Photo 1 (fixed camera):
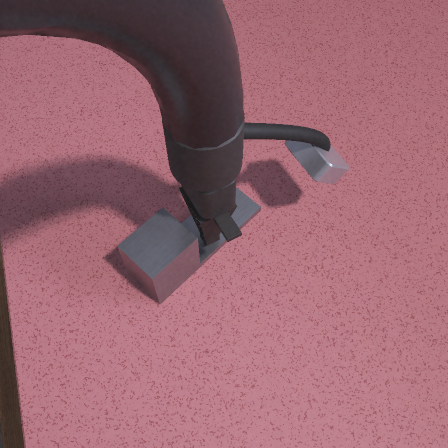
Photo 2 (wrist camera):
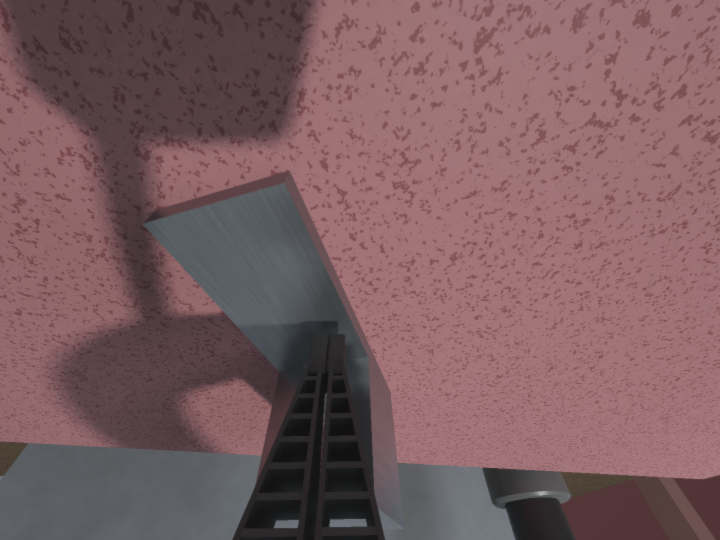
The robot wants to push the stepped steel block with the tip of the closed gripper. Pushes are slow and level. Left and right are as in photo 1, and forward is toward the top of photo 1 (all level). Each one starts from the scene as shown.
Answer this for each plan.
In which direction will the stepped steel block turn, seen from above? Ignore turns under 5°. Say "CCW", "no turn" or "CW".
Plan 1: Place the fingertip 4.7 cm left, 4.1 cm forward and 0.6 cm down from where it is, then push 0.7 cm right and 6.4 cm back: CCW
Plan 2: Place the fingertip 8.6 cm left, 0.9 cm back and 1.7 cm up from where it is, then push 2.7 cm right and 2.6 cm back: CCW
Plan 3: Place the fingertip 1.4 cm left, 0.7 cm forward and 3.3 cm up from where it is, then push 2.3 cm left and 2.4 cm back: no turn
